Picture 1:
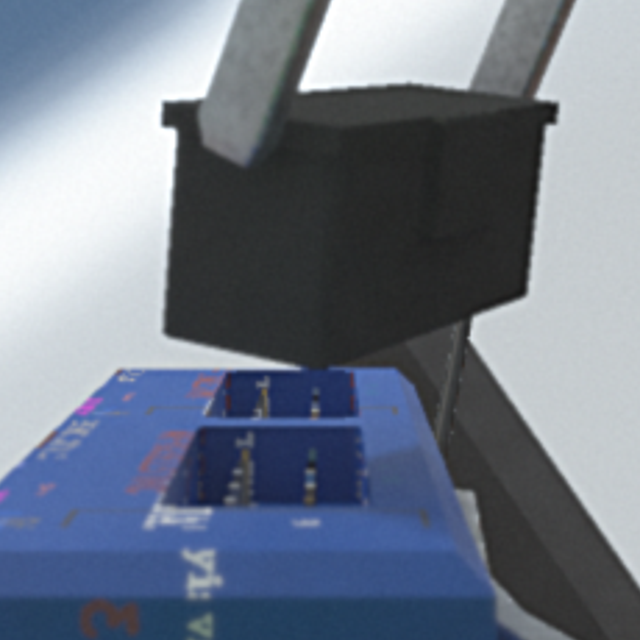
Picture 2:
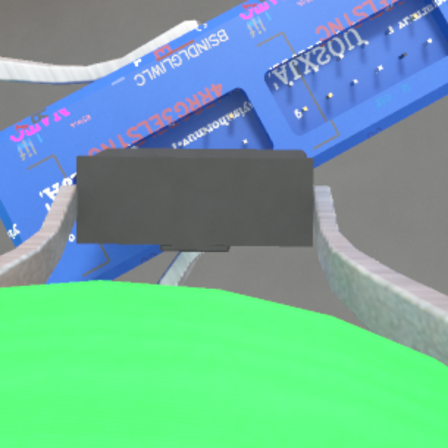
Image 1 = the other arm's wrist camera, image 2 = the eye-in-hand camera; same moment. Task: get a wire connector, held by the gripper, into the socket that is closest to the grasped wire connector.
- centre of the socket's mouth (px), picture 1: [273, 460]
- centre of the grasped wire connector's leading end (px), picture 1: [361, 314]
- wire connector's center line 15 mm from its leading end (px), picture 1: [377, 135]
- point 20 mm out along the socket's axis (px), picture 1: [272, 214]
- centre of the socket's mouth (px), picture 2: [173, 163]
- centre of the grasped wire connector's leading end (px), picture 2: [204, 186]
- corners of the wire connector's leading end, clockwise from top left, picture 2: [102, 147], [307, 149], [306, 226], [102, 223]
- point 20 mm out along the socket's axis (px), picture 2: [168, 160]
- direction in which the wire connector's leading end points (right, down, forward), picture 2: [0.04, -0.03, 1.00]
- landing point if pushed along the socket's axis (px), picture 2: [205, 186]
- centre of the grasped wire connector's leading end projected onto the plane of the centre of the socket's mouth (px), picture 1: [360, 453]

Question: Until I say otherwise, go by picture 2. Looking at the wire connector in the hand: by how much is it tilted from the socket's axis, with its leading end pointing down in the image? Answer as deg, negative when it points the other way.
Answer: -8

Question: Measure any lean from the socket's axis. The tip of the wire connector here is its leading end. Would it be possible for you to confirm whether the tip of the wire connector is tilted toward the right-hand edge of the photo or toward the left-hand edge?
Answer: It is tilted toward the right-hand edge.

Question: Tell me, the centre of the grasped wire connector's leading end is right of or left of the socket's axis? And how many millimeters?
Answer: right, 6.5 mm

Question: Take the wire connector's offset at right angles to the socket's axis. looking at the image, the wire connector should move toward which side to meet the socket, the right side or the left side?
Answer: the left side

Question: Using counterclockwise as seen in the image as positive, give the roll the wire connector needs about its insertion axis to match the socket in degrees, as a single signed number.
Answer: 29

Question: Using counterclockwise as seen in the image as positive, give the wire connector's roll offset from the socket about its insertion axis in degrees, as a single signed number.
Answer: -29

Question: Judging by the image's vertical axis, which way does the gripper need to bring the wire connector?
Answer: Up

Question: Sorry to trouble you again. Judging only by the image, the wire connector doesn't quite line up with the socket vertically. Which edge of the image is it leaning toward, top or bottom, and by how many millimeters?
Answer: Bottom, 4.7 mm

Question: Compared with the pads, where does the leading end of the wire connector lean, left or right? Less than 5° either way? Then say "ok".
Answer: ok
